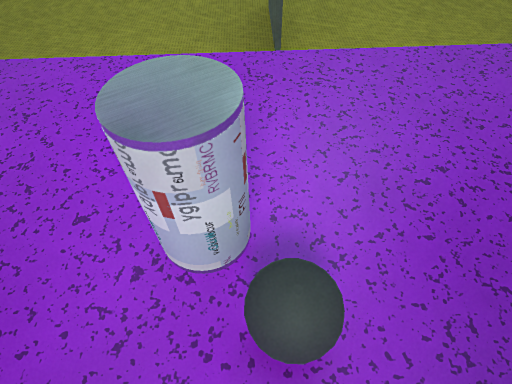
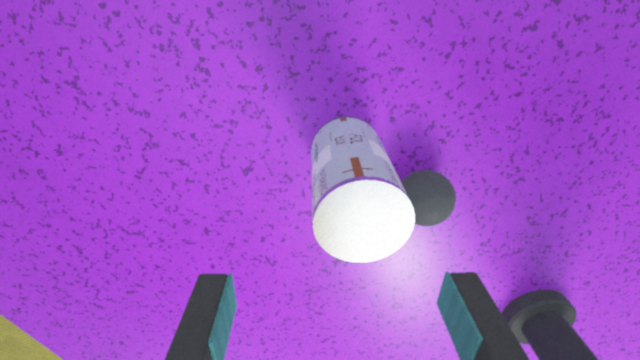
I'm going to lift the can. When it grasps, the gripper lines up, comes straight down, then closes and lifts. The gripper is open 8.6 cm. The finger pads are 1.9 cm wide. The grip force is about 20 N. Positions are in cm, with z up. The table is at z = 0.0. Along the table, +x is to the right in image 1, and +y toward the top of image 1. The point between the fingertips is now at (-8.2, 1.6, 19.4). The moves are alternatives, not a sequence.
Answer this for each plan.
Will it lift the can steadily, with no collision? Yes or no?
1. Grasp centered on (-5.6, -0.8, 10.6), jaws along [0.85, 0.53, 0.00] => No
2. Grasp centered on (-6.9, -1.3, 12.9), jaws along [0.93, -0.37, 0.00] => No
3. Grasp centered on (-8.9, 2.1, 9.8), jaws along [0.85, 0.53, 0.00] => No
